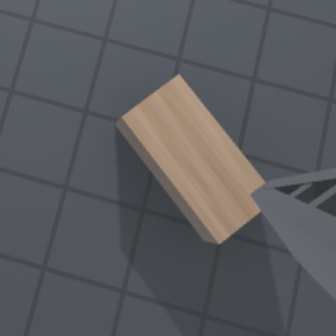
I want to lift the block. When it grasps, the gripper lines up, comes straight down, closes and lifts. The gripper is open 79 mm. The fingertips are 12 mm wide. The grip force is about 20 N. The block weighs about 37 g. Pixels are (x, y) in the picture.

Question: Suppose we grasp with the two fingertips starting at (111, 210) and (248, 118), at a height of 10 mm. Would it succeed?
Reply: Yes
